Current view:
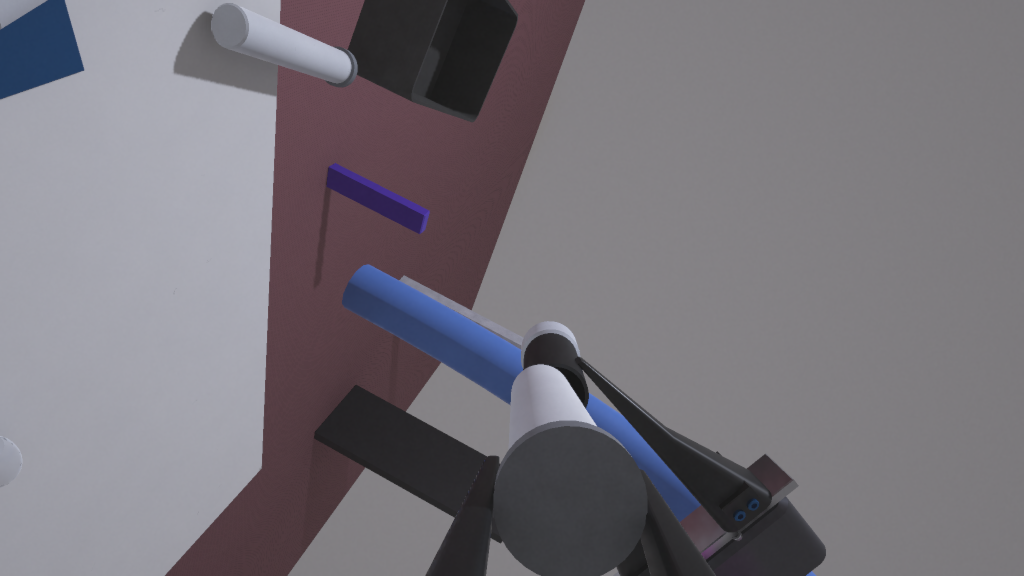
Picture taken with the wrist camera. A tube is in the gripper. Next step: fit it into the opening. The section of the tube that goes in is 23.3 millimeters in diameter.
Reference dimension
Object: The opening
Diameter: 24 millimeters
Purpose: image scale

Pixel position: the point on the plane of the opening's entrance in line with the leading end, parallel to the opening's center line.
(540, 389)
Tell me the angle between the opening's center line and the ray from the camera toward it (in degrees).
19
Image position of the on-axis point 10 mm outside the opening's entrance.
(556, 404)
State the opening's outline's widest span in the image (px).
59
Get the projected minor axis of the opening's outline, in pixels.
57
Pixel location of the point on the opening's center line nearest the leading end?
(555, 399)
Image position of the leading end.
(540, 393)
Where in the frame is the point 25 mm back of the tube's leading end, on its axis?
(543, 405)
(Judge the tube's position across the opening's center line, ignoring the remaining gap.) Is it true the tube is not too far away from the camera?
Yes
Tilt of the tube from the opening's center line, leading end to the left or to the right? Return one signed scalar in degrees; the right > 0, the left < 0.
-2
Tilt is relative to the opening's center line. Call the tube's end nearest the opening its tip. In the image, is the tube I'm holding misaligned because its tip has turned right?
No
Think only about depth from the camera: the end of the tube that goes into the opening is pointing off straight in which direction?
Away from the camera
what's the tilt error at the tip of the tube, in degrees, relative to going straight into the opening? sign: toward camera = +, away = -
-9°
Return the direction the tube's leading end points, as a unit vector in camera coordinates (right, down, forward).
[0.01, 0.02, 1.00]
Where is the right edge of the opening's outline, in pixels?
(584, 393)
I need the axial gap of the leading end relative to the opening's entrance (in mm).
5.1
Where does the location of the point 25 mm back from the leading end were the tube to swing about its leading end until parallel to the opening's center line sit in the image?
(541, 417)
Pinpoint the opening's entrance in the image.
(555, 395)
